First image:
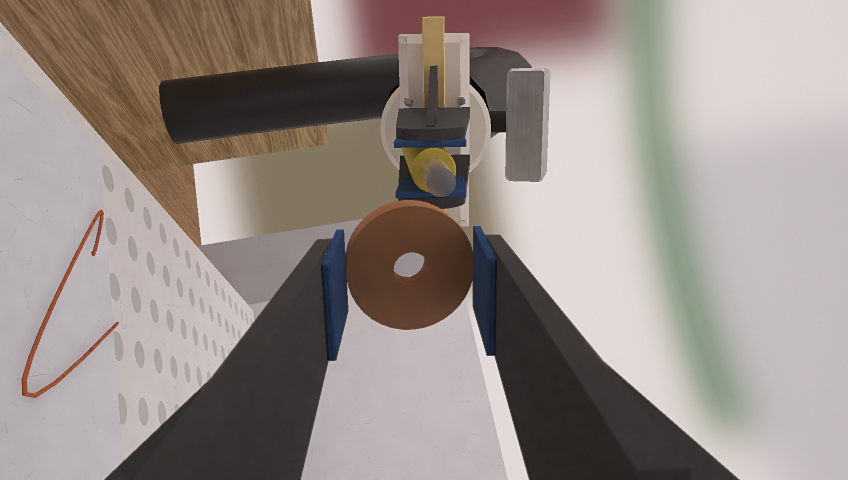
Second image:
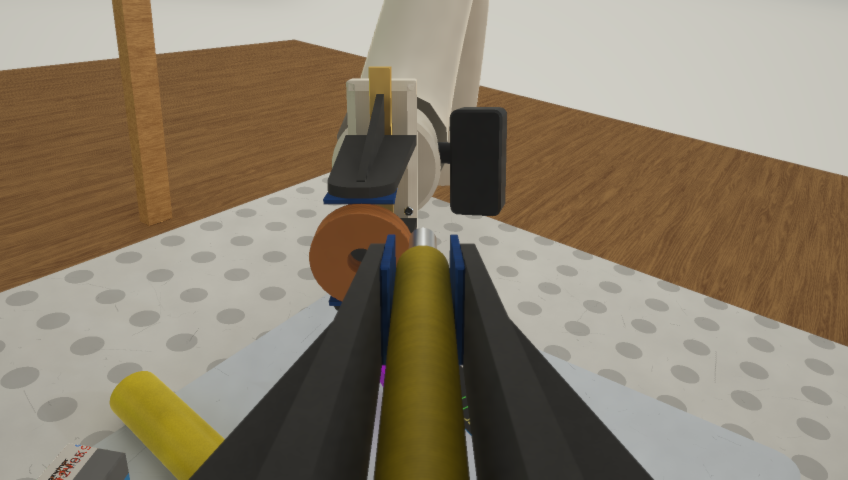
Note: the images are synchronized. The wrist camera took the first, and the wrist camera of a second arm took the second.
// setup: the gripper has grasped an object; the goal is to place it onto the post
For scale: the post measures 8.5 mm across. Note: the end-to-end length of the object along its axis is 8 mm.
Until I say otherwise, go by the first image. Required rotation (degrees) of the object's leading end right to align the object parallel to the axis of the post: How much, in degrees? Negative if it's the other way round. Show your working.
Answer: Leading end at (407, 260)
10 mm back along its center line: (412, 271)
If it were straight, that would be at (409, 271)
The difference has a component of 3.1 px right
At about 3.78 px/mm, that's 3.1 / 3.78 = 0.8 mm
Its tail end leans asin(0.8 / 10) = 5° that way, so its leading end points left
Final answer: +5

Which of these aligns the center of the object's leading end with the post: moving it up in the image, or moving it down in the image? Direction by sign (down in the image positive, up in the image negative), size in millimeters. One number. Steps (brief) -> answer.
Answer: Leading end at (407, 260), post at (441, 182)
Gap along the axis ≈ 8.8 mm
Pushed straight on, it lands at (405, 251)
Its miss has a component of 68.6 px down in the image
Scale that way ≈ 3.35 px/mm
Offset = 68.6 / 3.35 = 20.5 mm
Final answer: -20.5

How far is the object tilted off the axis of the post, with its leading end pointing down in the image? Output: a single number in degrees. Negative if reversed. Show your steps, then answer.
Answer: Leading end at (407, 260)
10 mm back along its center line: (412, 271)
If it were straight, that would be at (409, 271)
The difference has a component of 0.1 px up in the image
At about 3.59 px/mm, that's 0.1 / 3.59 = 0.0 mm
Its tail end leans asin(0.0 / 10) = 0° that way
Final answer: 0

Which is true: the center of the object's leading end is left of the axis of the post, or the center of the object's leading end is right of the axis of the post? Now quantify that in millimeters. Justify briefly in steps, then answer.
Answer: Leading end at (407, 260), post at (441, 182)
Gap along the axis ≈ 8.8 mm
Pushed straight on, it lands at (405, 251)
Its miss has a component of 35.6 px left
Scale that way ≈ 3.43 px/mm
Offset = 35.6 / 3.43 = 10.4 mm
Final answer: Left, 10.4 mm

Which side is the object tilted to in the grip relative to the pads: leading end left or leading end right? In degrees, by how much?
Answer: Left, 8°
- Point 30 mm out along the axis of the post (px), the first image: (454, 203)
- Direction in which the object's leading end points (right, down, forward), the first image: [-0.16, -0.26, 0.95]
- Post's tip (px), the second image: (422, 240)
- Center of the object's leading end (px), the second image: (361, 261)
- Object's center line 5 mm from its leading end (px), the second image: (362, 254)
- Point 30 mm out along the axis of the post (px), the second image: (423, 210)
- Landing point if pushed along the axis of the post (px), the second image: (358, 272)

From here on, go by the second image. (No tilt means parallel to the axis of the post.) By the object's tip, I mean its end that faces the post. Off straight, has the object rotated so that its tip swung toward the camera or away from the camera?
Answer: Away from the camera
